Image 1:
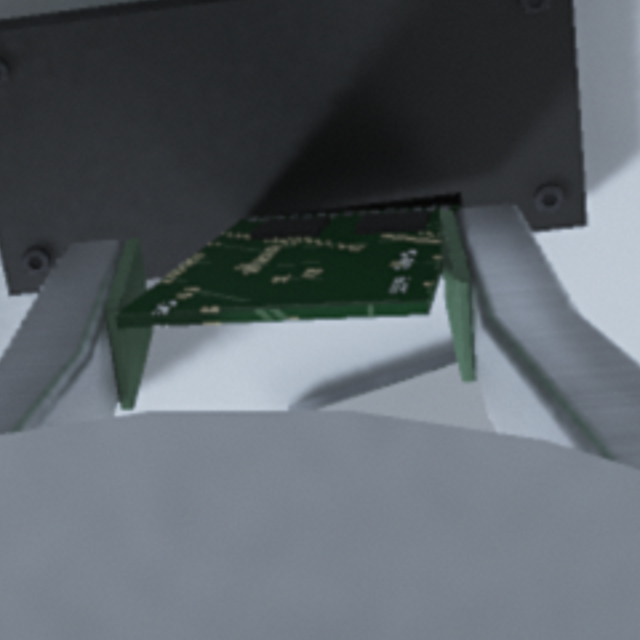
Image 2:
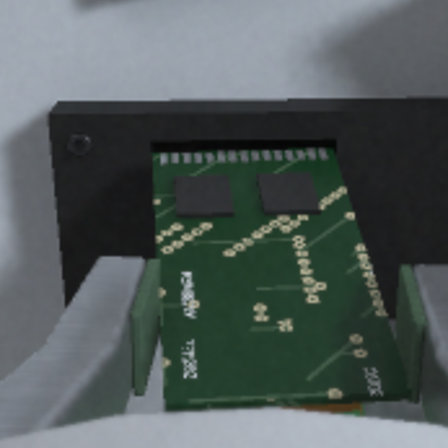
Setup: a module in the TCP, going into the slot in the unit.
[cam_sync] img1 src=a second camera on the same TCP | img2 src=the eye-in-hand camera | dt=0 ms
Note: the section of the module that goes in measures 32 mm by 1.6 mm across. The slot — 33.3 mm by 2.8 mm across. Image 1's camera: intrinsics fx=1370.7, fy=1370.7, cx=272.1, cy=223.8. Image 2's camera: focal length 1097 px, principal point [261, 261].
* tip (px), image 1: [350, 217]
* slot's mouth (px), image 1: [350, 214]
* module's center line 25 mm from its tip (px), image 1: [325, 246]
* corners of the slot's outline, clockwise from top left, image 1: [238, 219], [461, 191], [463, 209], [240, 237]
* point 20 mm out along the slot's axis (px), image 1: [354, 266]
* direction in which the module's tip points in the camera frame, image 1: [0.18, -0.16, 0.97]
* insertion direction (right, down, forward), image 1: [0.03, -0.36, 0.93]
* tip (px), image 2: [242, 154]
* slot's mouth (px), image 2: [243, 147]
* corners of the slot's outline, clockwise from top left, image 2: [150, 140], [336, 139], [336, 154], [150, 156]
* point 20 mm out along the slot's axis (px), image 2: [238, 182]
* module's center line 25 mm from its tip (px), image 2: [257, 231]
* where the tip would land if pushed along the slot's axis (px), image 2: [243, 150]
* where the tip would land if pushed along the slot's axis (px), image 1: [349, 211]
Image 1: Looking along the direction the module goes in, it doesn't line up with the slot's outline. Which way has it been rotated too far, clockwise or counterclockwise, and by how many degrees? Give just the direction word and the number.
clockwise 2
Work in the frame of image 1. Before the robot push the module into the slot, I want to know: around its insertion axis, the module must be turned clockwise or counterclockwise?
Counterclockwise
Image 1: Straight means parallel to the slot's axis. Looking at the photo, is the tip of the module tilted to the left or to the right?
To the right.
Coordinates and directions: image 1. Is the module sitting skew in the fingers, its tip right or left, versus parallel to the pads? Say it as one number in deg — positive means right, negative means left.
+8
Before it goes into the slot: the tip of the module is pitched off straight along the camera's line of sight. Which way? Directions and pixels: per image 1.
Away from the lens
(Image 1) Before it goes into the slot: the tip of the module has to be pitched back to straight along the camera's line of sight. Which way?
Toward the lens
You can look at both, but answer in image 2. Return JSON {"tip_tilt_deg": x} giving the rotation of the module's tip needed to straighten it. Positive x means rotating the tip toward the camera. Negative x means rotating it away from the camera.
{"tip_tilt_deg": -12}
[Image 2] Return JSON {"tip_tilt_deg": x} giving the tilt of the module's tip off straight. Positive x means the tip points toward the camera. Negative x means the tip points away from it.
{"tip_tilt_deg": 12}
